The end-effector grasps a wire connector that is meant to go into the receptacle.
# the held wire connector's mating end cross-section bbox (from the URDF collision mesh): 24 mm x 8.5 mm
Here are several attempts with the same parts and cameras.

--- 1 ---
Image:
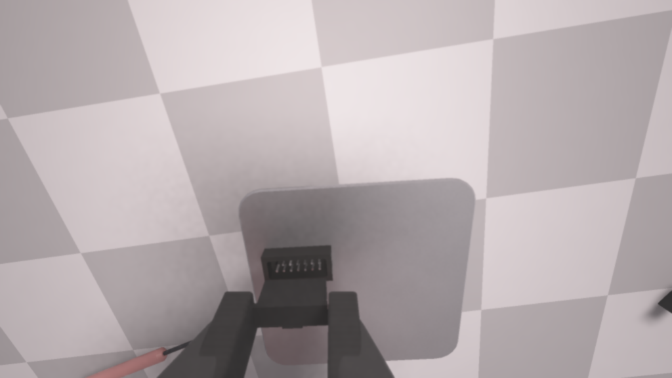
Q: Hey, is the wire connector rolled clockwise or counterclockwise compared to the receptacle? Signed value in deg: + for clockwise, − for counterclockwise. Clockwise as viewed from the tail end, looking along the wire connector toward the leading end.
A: 1

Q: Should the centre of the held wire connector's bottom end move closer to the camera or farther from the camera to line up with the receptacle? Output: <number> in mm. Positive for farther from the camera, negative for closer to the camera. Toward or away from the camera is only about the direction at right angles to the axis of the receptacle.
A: -3.2

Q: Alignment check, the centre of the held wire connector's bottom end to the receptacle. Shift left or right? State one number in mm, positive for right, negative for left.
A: -0.9

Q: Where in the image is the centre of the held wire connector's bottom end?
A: [296, 287]

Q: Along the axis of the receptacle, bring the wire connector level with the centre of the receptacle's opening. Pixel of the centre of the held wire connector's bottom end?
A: [298, 276]

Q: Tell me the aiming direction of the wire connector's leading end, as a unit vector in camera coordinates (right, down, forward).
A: [0.00, -0.34, 0.94]

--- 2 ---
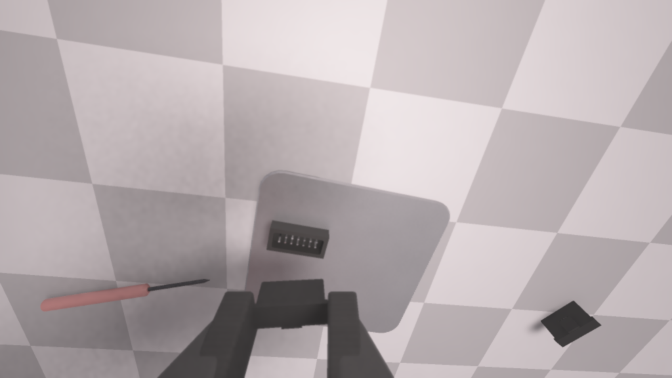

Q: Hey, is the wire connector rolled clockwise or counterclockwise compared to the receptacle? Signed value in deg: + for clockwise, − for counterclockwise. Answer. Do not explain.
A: -13

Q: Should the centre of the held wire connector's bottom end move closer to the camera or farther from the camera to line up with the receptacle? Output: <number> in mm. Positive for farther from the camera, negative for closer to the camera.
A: -0.1

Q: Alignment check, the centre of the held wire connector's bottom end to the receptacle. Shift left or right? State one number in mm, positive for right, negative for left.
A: -0.1

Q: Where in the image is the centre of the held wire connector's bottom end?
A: [293, 288]

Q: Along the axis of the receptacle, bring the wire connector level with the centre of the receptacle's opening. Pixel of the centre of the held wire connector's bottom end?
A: [298, 244]

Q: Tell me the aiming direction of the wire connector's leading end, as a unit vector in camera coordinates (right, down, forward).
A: [-0.08, -0.30, 0.95]

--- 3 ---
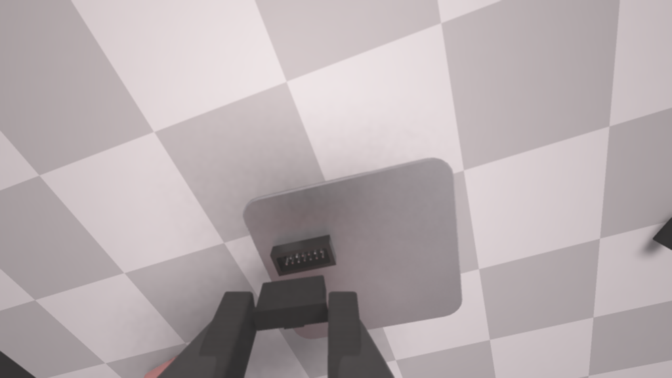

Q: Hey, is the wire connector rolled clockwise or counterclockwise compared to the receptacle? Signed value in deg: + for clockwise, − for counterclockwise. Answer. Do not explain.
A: 7

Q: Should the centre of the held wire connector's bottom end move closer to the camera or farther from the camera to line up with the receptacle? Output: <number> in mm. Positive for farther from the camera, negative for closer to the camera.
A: 4.7

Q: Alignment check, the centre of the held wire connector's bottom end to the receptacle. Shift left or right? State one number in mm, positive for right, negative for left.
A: 1.9

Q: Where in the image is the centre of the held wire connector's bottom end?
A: [294, 286]

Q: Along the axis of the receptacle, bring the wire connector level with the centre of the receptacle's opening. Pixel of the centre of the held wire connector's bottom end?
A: [300, 251]

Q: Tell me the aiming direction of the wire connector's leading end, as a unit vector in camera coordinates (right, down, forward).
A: [-0.04, -0.39, 0.92]

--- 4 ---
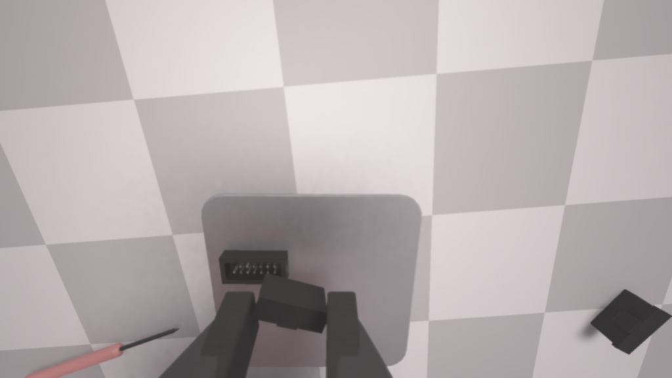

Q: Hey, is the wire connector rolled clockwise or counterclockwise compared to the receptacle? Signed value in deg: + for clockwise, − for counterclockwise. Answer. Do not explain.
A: 21

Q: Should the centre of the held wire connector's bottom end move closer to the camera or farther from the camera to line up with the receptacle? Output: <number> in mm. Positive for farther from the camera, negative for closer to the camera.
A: 6.9

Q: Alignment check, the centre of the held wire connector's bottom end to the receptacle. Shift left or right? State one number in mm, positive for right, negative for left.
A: -17.6

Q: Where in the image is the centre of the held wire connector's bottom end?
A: [292, 288]

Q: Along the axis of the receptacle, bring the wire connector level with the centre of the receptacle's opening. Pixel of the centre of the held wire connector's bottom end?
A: [296, 269]

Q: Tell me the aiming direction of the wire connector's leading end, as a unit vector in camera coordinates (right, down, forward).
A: [-0.12, -0.30, 0.95]

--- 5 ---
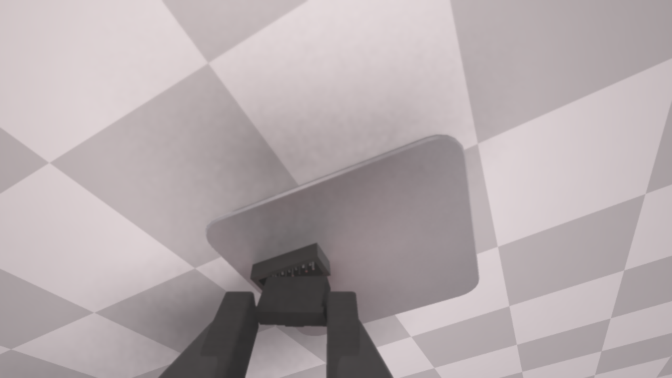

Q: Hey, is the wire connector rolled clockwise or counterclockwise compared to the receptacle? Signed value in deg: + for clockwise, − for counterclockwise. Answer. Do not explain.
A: 11

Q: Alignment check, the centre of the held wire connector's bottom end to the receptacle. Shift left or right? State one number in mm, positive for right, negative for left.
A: -3.2

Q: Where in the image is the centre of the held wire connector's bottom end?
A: [299, 282]

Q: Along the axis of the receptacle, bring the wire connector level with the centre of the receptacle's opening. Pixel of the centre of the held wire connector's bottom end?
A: [299, 276]

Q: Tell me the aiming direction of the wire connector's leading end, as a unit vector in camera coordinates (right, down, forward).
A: [0.12, -0.59, 0.79]

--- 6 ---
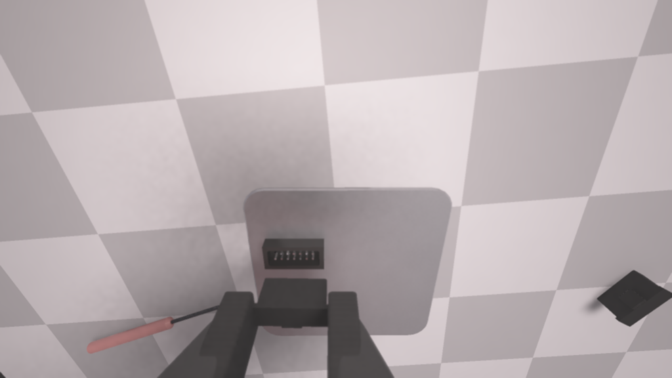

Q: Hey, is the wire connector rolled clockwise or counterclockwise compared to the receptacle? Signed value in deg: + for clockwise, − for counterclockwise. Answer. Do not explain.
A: 0

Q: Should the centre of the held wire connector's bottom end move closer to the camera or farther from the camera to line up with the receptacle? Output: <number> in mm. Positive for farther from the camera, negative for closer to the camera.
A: 6.1

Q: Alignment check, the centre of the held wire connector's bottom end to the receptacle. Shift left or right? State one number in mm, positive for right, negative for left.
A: -3.1

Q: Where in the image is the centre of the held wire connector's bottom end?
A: [296, 285]

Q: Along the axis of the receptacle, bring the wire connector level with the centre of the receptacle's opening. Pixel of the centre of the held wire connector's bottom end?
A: [301, 249]

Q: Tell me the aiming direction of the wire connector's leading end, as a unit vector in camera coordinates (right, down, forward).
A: [0.01, -0.43, 0.90]
